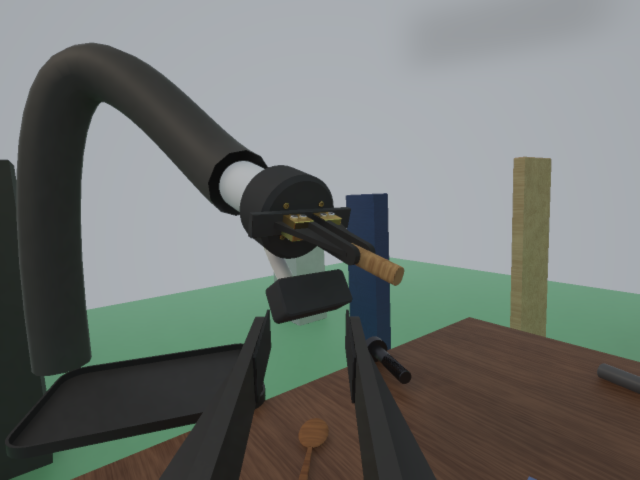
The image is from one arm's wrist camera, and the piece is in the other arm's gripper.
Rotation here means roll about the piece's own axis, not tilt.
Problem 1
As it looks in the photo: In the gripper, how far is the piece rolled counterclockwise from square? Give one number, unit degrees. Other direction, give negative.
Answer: -8
